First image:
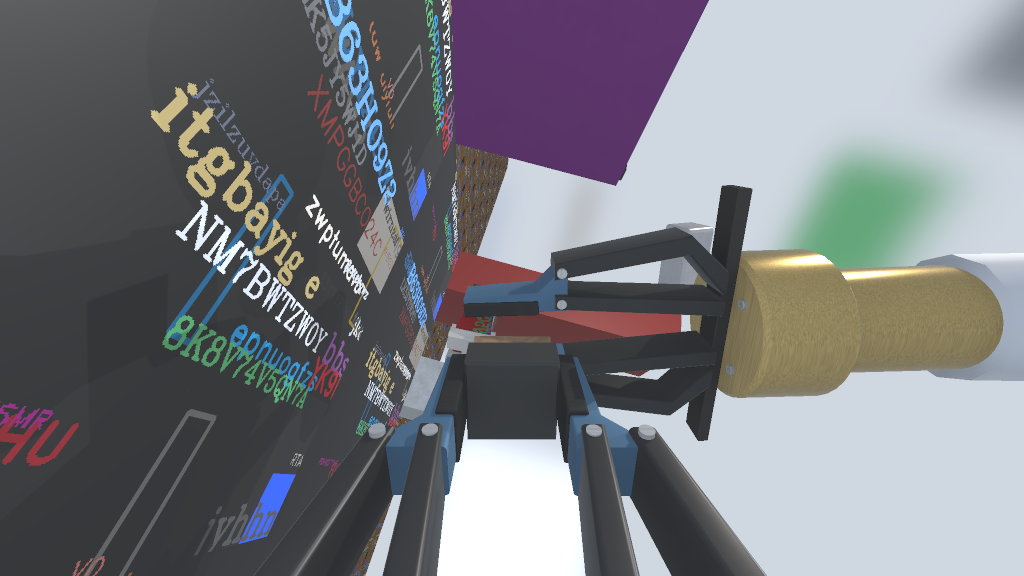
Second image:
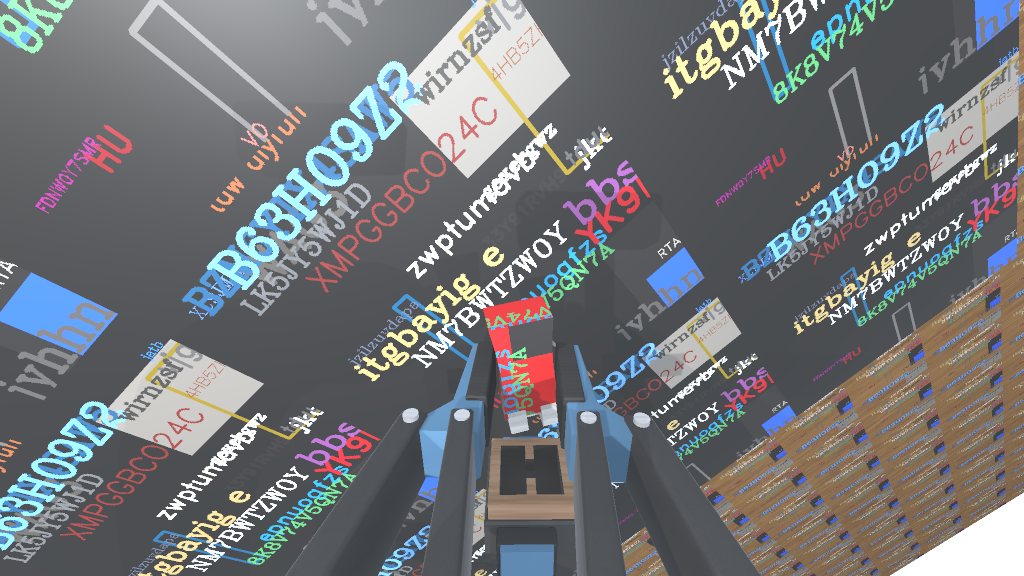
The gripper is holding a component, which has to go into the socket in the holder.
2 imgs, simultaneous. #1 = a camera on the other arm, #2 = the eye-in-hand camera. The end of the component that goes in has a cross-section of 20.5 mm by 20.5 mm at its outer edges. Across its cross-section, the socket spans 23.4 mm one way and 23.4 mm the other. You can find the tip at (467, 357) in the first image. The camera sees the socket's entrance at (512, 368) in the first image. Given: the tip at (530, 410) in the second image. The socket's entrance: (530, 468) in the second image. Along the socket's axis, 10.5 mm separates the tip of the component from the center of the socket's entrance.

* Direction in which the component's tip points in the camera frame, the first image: [-0.10, 0.46, -0.88]
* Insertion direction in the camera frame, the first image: [0.00, 0.35, -0.94]
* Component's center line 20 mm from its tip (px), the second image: (525, 374)
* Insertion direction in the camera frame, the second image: [0.01, 0.93, 0.38]
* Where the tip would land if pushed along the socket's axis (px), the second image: (530, 430)
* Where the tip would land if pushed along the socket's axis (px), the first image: (464, 370)

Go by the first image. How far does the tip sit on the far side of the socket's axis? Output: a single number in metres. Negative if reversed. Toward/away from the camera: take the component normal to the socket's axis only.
0.0032

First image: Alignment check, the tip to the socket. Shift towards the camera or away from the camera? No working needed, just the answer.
Towards

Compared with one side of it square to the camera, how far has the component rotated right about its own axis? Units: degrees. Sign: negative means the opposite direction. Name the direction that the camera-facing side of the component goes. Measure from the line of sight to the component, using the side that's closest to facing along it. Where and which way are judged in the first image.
-7.2

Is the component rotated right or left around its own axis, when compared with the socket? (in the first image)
Right

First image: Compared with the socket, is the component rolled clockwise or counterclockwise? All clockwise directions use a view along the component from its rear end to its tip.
Counterclockwise

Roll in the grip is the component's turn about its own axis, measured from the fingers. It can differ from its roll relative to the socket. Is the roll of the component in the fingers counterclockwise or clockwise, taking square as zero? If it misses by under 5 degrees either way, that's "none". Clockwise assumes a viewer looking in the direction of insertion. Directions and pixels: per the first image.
Counterclockwise

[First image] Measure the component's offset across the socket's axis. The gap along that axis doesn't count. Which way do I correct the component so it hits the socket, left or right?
right

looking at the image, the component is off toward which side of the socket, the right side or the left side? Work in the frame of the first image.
the left side

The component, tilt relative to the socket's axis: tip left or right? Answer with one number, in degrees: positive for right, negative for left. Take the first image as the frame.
-4.7

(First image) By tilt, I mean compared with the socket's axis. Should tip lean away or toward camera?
toward

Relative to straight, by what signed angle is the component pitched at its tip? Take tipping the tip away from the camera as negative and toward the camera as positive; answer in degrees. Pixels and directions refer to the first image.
-7.5°
